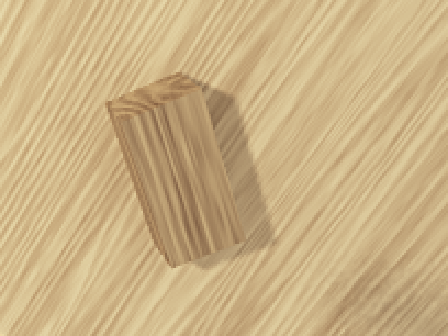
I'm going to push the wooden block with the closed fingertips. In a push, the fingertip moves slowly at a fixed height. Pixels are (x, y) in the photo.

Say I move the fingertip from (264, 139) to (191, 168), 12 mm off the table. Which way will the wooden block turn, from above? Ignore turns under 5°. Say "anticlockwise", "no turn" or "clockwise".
no turn
